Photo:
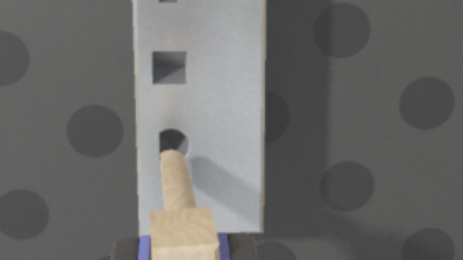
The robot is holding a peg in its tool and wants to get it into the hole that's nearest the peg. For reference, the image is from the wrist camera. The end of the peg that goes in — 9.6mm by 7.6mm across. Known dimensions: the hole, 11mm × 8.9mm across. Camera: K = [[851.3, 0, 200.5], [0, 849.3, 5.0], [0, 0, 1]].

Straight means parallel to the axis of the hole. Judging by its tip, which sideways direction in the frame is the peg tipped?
Left
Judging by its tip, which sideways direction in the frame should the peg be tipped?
Right
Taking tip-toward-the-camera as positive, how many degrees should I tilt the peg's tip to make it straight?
6 degrees
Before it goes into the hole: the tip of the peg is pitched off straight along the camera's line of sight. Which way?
Away from the lens
